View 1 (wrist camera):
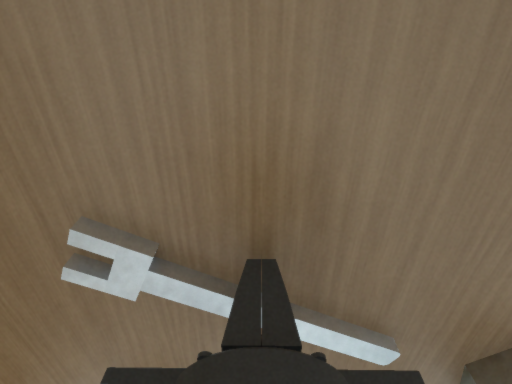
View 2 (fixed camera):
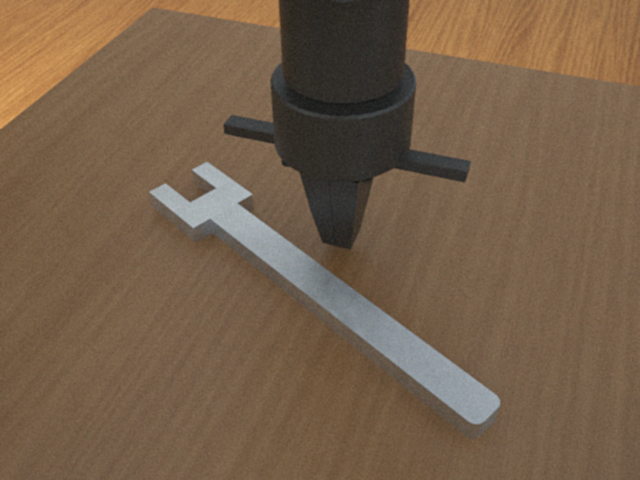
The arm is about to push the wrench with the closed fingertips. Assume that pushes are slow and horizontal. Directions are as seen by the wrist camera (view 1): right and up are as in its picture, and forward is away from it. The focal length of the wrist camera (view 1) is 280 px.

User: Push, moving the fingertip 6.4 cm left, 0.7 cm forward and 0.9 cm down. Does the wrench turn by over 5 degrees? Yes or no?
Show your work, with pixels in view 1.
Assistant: The push goes from (261, 268) to (140, 281).
In view 1, it goes mostly left.
The center of mass is at (238, 302).
The push's line passes above the center of mass.
Pushing left, above the center of mass, turns it counterclockwise.
Answer: Yes

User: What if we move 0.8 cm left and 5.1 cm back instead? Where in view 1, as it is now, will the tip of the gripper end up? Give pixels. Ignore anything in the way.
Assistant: (240, 311)

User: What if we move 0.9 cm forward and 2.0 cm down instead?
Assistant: (261, 299)

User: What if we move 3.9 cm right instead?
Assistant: (337, 268)
